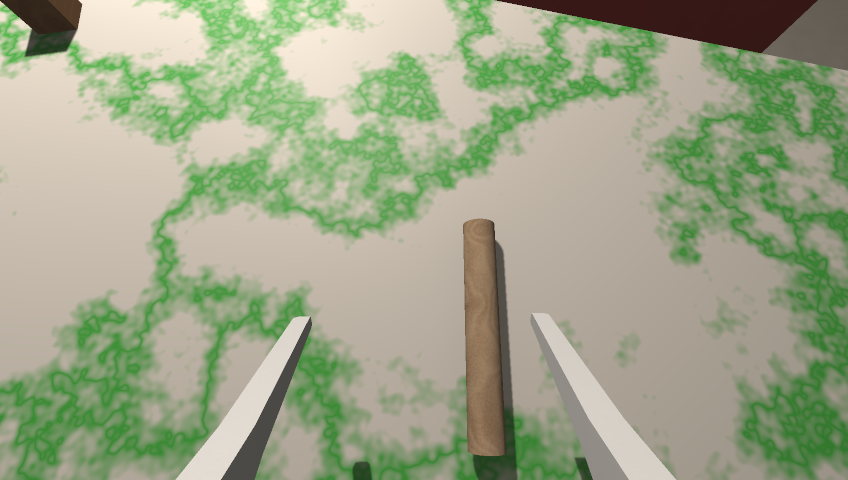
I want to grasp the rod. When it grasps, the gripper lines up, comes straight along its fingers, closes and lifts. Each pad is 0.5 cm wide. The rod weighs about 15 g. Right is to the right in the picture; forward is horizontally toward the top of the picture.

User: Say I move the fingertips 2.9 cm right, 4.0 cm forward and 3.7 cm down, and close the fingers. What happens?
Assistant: It's held firmly, and lifts cleanly.

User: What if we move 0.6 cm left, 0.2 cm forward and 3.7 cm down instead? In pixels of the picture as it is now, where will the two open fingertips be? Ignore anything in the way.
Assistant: [322, 326] and [497, 323]

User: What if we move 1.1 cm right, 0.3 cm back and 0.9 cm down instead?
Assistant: [343, 331] and [551, 328]
